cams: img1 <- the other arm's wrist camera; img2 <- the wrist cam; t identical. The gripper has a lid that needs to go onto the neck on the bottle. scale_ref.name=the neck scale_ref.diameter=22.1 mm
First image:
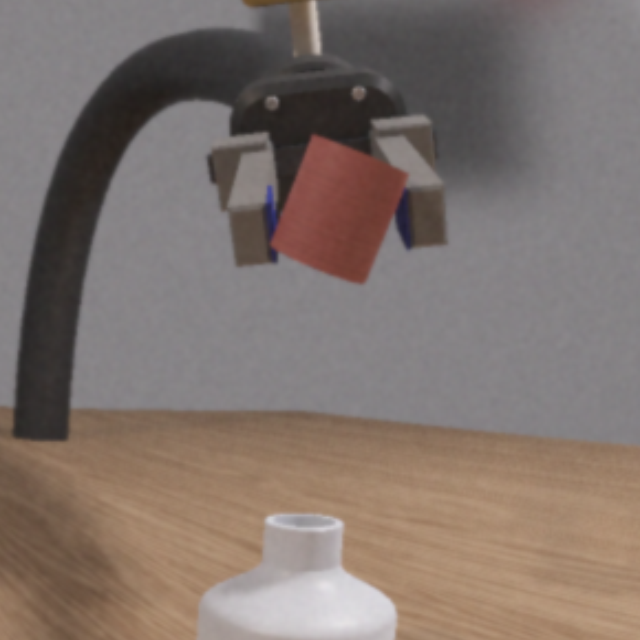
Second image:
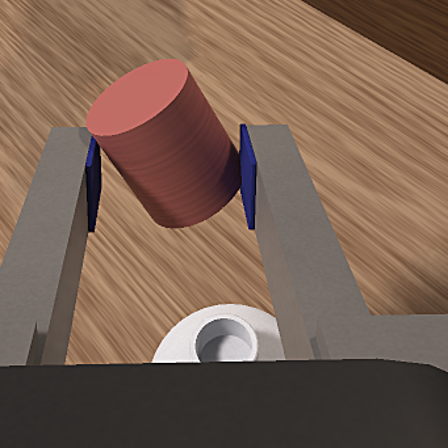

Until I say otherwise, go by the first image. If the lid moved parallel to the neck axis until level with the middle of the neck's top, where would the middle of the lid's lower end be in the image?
(306, 526)

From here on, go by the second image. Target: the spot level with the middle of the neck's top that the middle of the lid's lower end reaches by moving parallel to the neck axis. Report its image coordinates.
(219, 322)

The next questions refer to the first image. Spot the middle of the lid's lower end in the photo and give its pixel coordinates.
(317, 263)

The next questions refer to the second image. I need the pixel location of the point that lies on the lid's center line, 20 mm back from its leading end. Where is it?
(159, 131)

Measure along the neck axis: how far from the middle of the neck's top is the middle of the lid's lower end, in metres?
0.071 m

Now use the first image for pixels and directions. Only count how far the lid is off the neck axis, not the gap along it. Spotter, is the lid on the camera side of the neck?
Yes

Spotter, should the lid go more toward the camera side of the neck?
No

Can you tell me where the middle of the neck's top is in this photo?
(304, 521)

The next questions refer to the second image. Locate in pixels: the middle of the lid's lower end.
(196, 187)

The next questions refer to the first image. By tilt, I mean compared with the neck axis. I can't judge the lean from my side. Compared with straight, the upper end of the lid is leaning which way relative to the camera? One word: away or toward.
toward

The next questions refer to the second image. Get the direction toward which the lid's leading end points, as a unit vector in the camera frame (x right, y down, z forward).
[0.47, 0.77, 0.44]

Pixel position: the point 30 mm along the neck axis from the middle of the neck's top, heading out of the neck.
(215, 296)

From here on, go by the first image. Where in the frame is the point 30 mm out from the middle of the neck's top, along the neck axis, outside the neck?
(310, 415)

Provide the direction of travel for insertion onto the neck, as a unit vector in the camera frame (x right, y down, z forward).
[-0.04, 1.00, -0.08]

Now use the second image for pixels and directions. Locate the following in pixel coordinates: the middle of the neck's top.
(223, 344)

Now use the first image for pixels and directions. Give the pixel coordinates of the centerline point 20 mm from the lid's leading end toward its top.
(345, 195)

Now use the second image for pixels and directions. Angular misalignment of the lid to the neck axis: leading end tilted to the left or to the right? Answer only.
Right

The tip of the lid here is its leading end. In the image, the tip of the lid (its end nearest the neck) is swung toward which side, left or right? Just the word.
right
